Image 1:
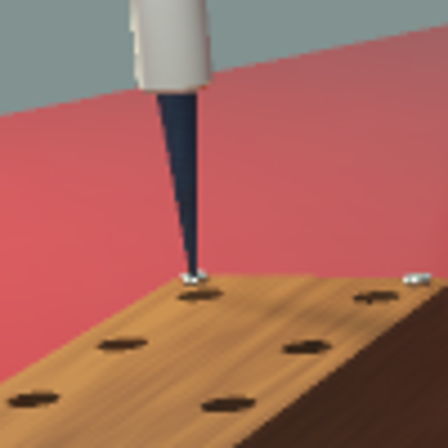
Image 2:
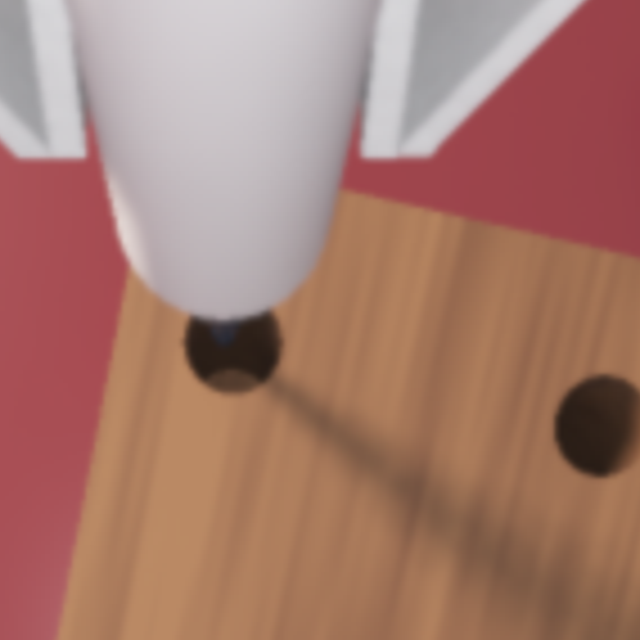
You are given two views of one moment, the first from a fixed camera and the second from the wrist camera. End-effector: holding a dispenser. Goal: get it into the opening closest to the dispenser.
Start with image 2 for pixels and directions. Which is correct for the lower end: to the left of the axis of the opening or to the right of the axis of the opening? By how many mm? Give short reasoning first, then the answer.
Lower end at x=224, y=336, opening at x=233, y=342
Gap along the axis ≈ 3.8 mm
Pushed straight in, it lands at x=224, y=345
Its miss has a component of 8.8 px to the left
Scale that way ≈ 10.65 px/mm
Offset = 8.8 / 10.65 = 0.8 mm
So: Left, 0.8 mm
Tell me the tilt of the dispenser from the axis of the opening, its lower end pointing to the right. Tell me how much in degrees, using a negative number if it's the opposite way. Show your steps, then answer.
Lower end at x=224, y=336
50 mm back along its center line: x=223, y=135
If it were straight, that would be at x=223, y=135
The difference has a component of 0.0 px to the left
At about 17.61 px/mm, that's 0.0 / 17.61 = 0.0 mm
Its rear end leans asin(0.0 / 50) = 0° that way
So: 0
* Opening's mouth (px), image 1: x=200, y=295
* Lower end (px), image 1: x=193, y=276
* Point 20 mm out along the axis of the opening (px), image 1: x=190, y=192
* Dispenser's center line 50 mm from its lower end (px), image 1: x=169, y=16
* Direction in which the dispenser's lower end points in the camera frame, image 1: [0.08, 0.97, 0.21]
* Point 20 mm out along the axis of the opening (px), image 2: x=234, y=286
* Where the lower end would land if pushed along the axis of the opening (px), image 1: x=195, y=295
